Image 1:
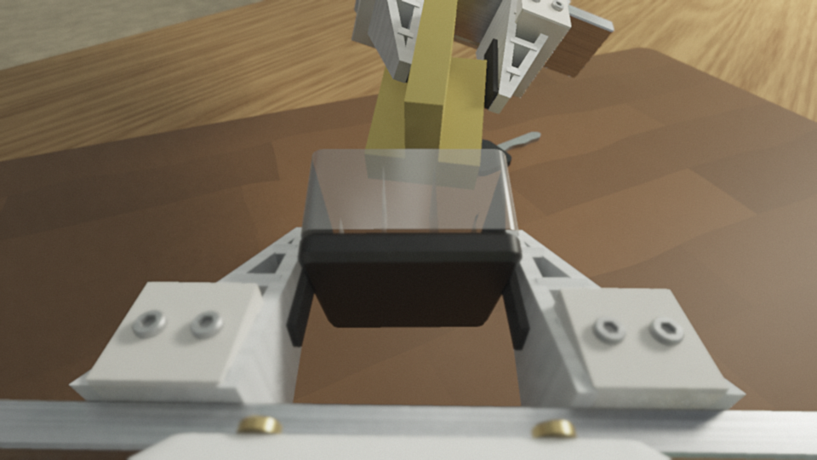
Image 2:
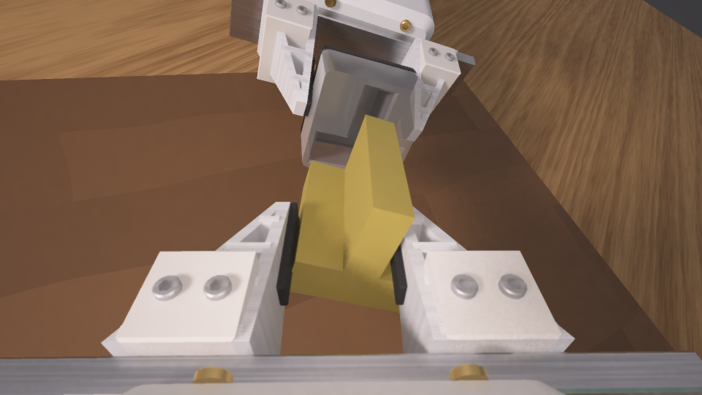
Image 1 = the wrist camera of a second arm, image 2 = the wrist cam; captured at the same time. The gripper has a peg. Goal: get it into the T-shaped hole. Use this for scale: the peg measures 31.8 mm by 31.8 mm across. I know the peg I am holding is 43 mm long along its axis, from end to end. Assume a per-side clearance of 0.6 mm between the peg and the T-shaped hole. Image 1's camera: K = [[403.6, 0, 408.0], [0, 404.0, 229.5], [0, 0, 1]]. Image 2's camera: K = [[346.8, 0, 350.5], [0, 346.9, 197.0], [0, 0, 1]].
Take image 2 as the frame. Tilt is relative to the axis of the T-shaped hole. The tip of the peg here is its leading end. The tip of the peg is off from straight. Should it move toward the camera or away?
toward

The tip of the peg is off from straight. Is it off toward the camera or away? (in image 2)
away

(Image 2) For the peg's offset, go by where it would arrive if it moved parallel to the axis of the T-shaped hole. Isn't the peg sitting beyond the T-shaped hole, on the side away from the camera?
No

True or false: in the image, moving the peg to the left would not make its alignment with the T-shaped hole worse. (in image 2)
False

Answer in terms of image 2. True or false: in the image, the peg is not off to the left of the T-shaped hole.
False

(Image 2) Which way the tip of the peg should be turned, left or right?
It should be turned to the left.
